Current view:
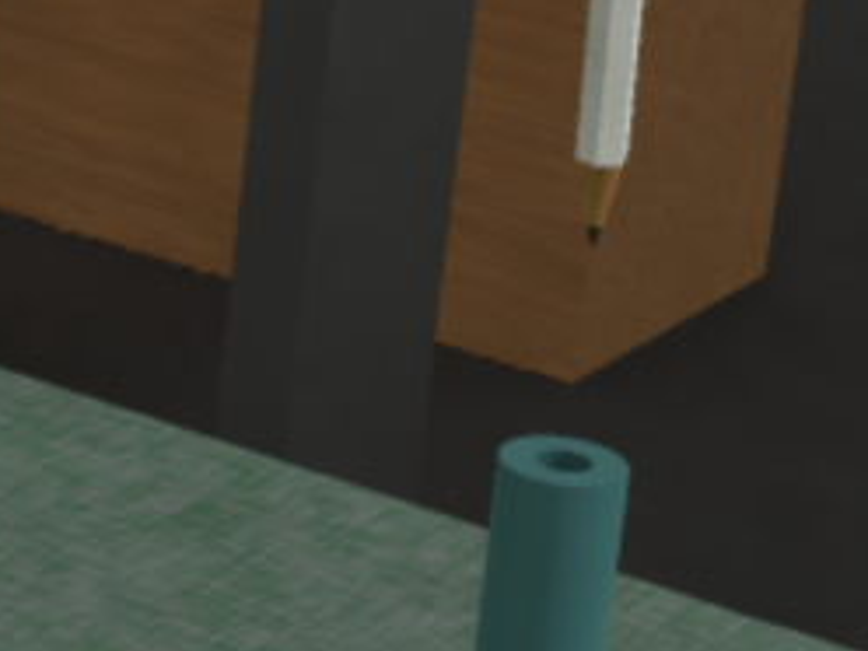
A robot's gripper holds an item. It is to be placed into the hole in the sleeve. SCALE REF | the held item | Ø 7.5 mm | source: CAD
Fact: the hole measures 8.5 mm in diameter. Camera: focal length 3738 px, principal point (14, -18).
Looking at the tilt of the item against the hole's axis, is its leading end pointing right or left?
Right
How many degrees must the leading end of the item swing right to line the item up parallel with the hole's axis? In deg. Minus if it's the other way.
-2
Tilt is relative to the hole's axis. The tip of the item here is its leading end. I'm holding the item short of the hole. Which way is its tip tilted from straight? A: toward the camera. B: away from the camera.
B
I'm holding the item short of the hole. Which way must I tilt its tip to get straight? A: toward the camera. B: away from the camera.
A
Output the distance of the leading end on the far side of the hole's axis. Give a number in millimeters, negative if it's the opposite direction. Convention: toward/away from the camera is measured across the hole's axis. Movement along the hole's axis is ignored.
0.0
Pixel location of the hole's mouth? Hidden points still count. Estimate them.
(564, 461)
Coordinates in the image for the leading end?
(592, 245)
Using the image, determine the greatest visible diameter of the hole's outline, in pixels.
60
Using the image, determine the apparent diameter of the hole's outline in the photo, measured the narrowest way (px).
21
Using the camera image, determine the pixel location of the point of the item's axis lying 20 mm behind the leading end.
(605, 114)
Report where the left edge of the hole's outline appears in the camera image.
(534, 456)
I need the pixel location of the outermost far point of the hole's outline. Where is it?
(565, 450)
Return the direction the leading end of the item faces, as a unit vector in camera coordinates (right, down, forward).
[-0.03, 0.94, 0.35]
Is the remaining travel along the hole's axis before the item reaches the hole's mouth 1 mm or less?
No
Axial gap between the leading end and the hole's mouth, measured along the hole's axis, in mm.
32.8 mm
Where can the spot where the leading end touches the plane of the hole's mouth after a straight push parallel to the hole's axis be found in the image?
(564, 461)
